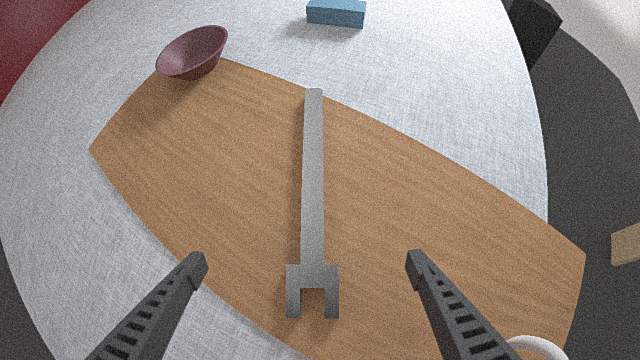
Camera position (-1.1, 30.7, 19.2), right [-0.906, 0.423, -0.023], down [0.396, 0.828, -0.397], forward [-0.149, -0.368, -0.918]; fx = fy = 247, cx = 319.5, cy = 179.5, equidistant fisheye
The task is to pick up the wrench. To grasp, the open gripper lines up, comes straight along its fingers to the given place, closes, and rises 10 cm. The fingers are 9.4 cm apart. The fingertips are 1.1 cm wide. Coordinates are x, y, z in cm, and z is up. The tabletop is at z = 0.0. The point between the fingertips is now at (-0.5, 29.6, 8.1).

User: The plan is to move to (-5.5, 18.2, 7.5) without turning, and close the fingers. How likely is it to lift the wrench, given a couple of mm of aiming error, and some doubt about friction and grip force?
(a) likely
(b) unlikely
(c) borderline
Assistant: b

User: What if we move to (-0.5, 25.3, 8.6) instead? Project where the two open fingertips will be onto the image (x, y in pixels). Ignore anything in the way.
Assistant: (182, 181) and (364, 176)

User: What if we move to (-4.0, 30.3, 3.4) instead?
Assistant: (291, 257) and (432, 249)

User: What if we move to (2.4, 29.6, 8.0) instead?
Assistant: (163, 277) and (350, 288)

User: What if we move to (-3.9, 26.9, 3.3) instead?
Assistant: (271, 212) and (407, 207)

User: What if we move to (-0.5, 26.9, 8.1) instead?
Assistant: (192, 211) and (378, 208)

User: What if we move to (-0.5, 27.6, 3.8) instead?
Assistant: (226, 239) and (370, 238)
